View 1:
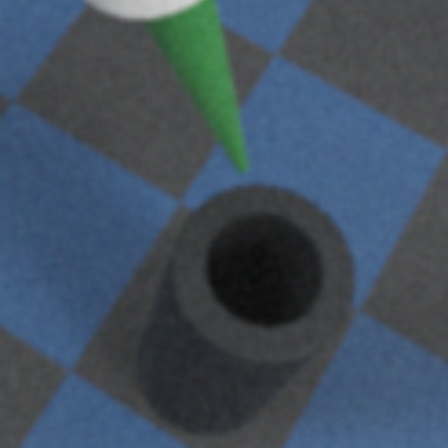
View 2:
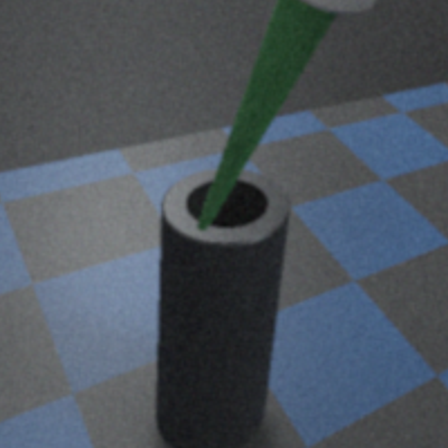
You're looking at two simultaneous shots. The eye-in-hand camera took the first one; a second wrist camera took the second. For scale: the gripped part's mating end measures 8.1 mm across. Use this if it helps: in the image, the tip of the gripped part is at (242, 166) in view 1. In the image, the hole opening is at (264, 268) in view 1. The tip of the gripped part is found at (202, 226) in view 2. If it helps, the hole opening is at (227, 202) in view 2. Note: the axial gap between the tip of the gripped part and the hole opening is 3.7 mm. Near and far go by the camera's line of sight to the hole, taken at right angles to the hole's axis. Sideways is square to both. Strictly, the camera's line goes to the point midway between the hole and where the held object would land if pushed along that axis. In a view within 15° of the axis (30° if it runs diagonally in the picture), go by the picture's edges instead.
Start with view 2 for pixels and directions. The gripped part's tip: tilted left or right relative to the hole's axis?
left

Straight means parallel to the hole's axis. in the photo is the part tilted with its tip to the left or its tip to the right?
left

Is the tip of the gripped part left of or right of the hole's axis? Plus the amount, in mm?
3.8 mm left

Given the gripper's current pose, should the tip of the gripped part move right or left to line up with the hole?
right

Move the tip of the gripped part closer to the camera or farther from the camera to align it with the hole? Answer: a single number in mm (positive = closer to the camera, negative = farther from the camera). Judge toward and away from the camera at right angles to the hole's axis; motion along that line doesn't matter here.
-11.1

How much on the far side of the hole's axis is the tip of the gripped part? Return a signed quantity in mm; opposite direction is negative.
-11.1

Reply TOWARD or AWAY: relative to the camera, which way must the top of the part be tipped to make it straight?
AWAY

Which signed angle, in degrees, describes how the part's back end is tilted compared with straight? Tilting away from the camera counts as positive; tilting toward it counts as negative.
-10°
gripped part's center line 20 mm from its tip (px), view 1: (212, 92)
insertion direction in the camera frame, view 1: [-0.04, 0.41, 0.91]
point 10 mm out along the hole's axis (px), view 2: (231, 154)
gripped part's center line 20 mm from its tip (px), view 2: (245, 136)
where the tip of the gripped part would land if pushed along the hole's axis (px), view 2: (201, 245)
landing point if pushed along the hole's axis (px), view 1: (237, 178)

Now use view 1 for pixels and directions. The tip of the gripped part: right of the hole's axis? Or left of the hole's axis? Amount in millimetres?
7.7 mm left

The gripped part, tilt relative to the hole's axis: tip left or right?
right

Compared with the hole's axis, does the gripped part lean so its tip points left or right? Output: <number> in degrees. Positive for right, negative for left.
16
